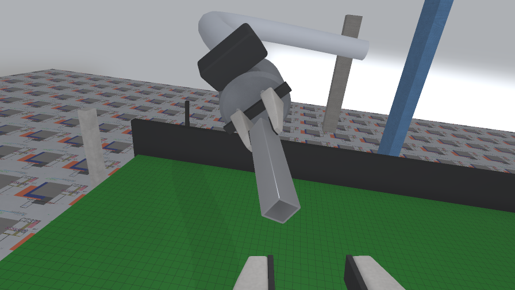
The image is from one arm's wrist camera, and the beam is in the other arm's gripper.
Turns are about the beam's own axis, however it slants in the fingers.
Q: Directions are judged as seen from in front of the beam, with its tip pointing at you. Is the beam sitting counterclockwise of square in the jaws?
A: Yes

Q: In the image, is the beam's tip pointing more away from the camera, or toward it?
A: Toward

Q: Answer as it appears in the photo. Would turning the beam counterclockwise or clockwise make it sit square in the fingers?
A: Clockwise
